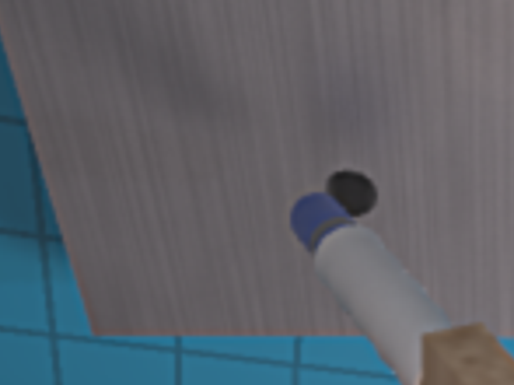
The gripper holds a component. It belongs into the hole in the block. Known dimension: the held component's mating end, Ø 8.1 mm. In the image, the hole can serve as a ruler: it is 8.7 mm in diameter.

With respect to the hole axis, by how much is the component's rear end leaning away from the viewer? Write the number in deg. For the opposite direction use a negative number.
-9
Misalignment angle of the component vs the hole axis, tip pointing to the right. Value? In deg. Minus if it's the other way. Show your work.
Tip at (313, 214)
30 mm back along its center line: (394, 313)
If it were straight, that would be at (291, 335)
The difference has a component of 98.1 px to the right
At about 7.69 px/mm, that's 98.1 / 7.69 = 12.8 mm
Its rear end leans asin(12.8 / 30) = 25° that way, so its tip points to the left
=> -25
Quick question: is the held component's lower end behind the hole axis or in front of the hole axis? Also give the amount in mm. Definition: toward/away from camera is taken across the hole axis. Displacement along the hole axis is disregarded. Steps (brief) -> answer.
Tip at (313, 214), hole at (350, 193)
Gap along the axis ≈ 14.5 mm
Pushed straight in, it lands at (322, 165)
Its miss has a component of 21.3 px toward the viewer
Scale that way ≈ 5.35 px/mm
Offset = 21.3 / 5.35 = 4.0 mm
=> In front, 4.0 mm
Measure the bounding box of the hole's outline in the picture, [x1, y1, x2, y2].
[323, 170, 377, 216]
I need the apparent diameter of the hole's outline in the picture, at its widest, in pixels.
55 px
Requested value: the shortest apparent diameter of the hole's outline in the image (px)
45 px
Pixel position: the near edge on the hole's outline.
(354, 171)
